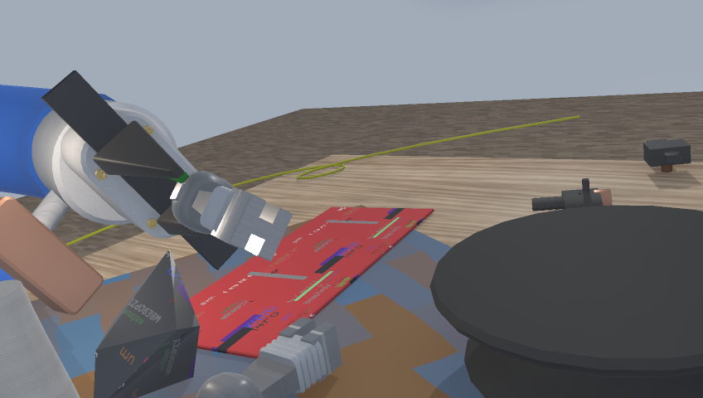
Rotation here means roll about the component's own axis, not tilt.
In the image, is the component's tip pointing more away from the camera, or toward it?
Toward

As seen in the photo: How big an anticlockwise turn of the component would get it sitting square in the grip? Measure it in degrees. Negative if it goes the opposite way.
-20

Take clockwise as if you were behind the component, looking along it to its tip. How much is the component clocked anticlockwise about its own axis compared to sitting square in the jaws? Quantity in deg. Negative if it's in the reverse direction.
-20

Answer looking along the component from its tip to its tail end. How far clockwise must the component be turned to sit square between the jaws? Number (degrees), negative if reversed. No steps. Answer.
20
